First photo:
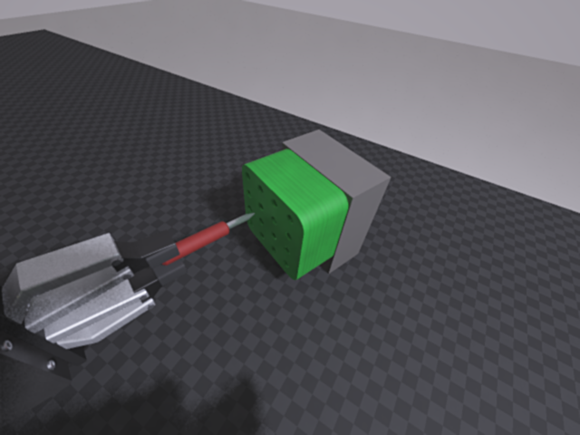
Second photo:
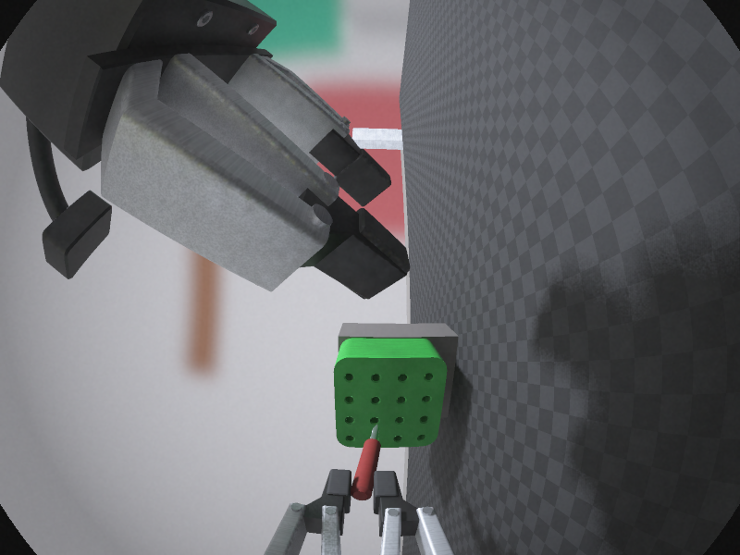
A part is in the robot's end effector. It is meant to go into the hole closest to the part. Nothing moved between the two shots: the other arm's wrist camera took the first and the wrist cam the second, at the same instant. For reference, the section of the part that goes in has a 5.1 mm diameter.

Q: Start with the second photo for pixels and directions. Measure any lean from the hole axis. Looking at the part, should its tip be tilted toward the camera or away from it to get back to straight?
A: toward
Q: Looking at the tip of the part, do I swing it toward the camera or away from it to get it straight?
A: Toward
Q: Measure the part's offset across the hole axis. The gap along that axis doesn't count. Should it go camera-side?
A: No.
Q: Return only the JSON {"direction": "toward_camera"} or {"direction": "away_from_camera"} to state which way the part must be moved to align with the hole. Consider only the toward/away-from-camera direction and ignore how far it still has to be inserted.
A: {"direction": "away_from_camera"}
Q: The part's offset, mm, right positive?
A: 1.7 mm
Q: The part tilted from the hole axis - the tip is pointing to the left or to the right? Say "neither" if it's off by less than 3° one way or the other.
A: right
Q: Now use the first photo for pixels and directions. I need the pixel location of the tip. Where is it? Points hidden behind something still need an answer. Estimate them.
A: (254, 213)
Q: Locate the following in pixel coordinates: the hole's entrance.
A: (260, 206)
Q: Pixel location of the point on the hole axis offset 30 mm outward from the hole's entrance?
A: (229, 221)
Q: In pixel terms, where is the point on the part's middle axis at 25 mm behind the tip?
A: (229, 225)
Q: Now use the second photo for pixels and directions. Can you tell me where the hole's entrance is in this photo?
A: (374, 421)
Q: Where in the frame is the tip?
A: (377, 424)
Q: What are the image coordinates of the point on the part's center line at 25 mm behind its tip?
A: (373, 441)
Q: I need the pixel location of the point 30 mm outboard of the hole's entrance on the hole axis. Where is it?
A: (375, 445)
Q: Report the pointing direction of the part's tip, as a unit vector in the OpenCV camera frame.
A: [0.13, 0.03, 0.99]
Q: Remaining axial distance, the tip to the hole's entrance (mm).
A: 8.1 mm
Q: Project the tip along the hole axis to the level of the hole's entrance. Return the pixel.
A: (377, 418)
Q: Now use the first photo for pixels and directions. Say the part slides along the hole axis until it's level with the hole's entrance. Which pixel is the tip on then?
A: (262, 209)
